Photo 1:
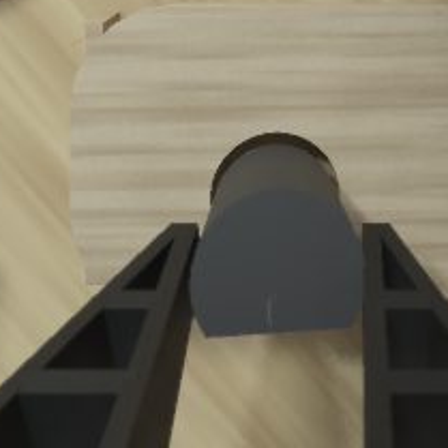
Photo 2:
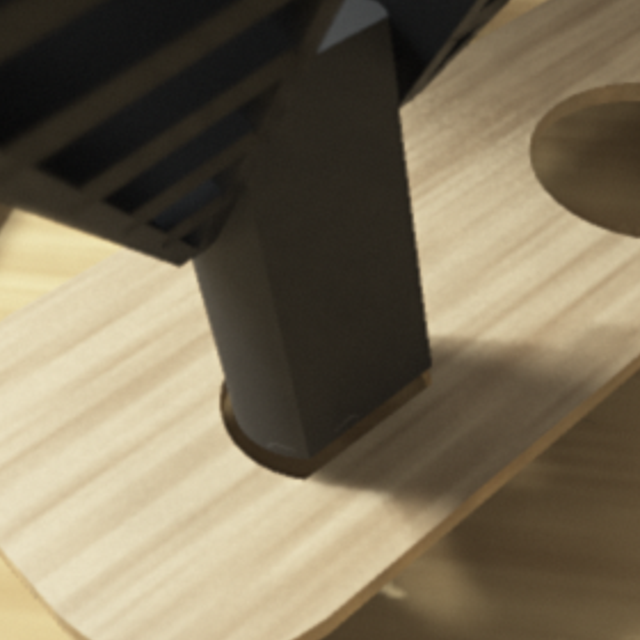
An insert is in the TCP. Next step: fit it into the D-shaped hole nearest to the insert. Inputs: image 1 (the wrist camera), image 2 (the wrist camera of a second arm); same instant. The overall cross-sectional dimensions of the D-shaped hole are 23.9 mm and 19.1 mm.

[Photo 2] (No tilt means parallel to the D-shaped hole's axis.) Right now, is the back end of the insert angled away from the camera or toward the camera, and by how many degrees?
Away from the camera, 8.9 degrees
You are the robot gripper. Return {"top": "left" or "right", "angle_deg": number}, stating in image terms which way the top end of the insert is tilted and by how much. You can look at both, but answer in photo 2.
{"top": "left", "angle_deg": 5.9}
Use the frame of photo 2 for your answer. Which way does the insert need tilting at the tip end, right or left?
Left
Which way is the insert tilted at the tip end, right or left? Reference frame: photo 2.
Right
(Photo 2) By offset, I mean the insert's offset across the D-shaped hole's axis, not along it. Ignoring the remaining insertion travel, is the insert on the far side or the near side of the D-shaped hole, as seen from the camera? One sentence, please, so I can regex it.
It is on the near side.
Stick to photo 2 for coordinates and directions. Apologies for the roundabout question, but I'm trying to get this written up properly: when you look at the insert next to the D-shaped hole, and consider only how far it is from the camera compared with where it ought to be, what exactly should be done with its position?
Move it farther from the camera
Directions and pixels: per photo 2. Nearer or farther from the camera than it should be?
nearer
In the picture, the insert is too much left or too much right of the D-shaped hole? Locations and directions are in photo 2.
Too much right
